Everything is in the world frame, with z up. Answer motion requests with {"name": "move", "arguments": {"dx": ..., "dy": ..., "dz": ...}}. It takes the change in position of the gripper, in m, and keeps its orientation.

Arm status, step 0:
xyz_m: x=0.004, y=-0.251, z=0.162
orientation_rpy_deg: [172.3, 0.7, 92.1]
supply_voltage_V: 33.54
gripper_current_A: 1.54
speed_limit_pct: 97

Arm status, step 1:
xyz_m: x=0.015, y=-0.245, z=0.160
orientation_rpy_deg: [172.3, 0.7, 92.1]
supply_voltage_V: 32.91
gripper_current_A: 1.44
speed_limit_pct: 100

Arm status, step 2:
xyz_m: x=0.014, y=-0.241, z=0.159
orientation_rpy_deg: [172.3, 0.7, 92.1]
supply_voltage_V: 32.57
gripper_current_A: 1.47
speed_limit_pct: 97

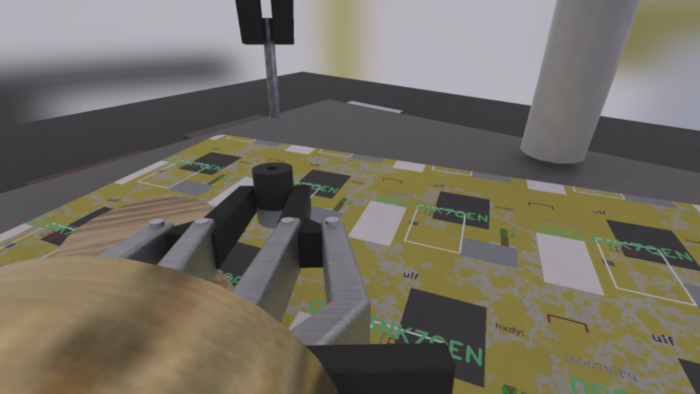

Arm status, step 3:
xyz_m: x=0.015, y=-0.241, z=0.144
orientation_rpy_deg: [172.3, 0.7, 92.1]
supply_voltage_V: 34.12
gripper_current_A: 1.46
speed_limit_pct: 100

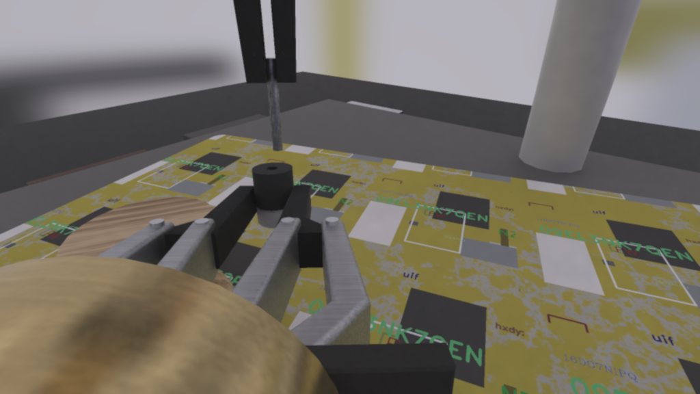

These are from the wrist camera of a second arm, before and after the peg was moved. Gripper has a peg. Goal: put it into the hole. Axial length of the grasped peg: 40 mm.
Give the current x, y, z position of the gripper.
x=0.015, y=-0.241, z=0.144
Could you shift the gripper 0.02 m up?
{"name": "move", "arguments": {"dx": 0.000, "dy": 0.000, "dz": 0.020}}
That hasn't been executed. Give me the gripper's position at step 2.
x=0.014, y=-0.241, z=0.159
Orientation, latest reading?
[172.3, 0.7, 92.1]
